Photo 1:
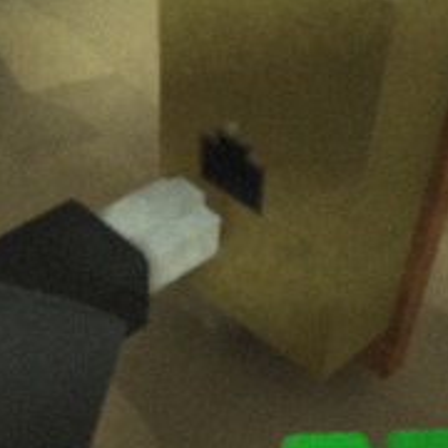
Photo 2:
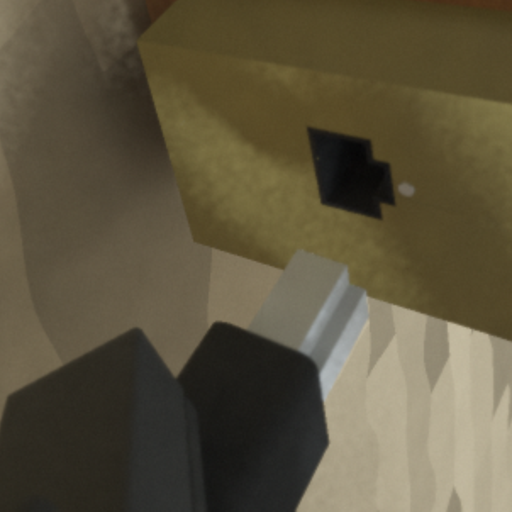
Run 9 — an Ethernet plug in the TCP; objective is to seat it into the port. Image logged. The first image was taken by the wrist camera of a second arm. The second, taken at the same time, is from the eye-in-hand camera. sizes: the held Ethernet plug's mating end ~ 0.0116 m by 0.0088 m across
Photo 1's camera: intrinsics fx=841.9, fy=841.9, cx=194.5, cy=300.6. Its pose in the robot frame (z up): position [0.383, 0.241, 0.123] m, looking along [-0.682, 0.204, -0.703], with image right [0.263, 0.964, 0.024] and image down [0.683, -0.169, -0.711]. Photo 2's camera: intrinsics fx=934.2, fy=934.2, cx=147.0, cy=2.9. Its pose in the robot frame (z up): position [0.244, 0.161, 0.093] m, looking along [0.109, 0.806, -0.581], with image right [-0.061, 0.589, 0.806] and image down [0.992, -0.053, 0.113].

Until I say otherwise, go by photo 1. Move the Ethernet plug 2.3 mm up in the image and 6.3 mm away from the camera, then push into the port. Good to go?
No. Turn the Ethernet plug 3° counterclockwise, as seen from its tail end. Then make that move, and slide it straight in.
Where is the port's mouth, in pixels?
[230, 173]
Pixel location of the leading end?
[191, 214]
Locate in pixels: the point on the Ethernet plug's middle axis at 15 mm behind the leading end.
[111, 261]
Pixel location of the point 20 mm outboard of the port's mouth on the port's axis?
[135, 227]
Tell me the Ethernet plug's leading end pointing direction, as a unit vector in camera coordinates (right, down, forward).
[0.72, -0.48, 0.51]
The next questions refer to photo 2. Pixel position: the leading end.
[327, 287]
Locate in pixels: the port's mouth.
[344, 173]
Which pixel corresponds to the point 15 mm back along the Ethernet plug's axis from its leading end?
[272, 380]
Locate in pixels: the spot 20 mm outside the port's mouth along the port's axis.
[277, 279]
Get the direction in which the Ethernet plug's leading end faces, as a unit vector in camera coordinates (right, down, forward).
[0.55, -0.52, 0.65]
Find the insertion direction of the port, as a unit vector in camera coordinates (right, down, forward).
[0.55, -0.52, 0.65]
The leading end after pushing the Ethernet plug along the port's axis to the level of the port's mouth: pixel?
[371, 211]
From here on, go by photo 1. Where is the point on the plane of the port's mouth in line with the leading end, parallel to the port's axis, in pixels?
[259, 174]
